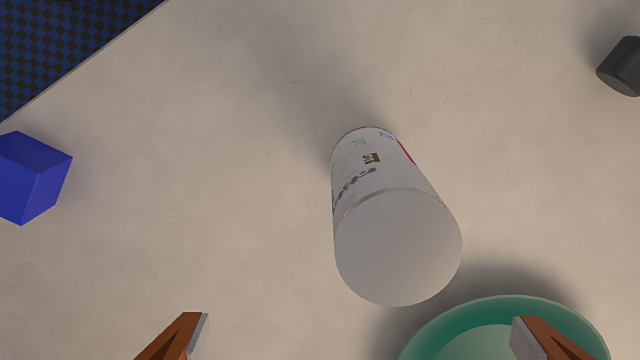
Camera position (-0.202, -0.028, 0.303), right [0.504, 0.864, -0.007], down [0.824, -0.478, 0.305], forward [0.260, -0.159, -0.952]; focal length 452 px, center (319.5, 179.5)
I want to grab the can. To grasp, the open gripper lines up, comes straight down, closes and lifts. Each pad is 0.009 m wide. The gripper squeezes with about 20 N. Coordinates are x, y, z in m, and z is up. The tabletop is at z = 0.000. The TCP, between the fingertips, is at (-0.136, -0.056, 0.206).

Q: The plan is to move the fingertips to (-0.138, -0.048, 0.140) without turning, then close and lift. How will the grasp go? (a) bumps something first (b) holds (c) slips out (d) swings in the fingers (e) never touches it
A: e

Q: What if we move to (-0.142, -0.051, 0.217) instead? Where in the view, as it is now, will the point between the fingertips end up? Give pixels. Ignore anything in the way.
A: (368, 333)

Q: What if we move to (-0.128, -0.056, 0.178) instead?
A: (366, 293)

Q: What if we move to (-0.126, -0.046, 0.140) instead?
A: (382, 234)
